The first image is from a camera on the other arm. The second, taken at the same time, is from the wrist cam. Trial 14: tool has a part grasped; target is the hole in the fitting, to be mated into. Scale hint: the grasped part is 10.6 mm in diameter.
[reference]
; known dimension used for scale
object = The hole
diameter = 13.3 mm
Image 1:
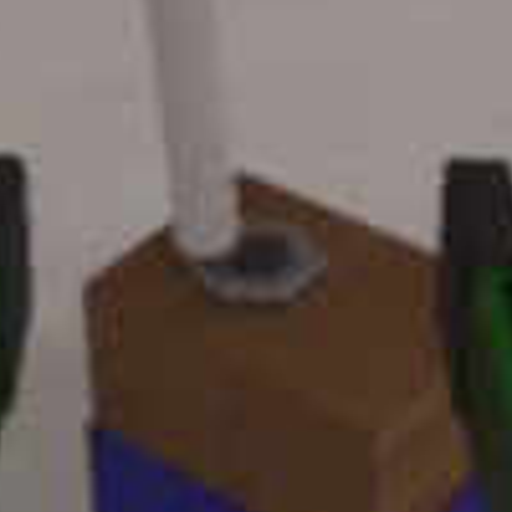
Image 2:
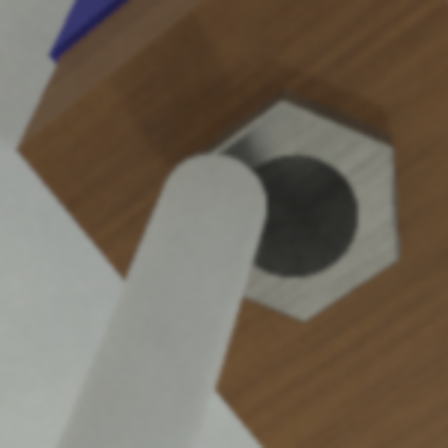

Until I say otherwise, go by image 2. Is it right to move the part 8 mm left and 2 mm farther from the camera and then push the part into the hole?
No. That move goes the wrong way. Tilt the part's rear end 3.5° right and 2.2° closer to the camera, pivoting on its tip. Shift the part 8 mm right and 2 mm farther from the camera. Then slide it straight in.
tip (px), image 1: x=206, y=236
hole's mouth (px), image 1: x=257, y=255
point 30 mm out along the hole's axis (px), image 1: x=254, y=103
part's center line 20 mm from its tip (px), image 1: x=196, y=139
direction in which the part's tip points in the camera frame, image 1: [0.09, 0.82, 0.57]
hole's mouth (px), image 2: x=293, y=217
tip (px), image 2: x=213, y=205
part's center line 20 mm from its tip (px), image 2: x=182, y=295
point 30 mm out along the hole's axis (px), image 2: x=278, y=350
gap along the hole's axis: 4 mm
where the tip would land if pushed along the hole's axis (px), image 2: x=216, y=191
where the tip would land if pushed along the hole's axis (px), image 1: x=207, y=253
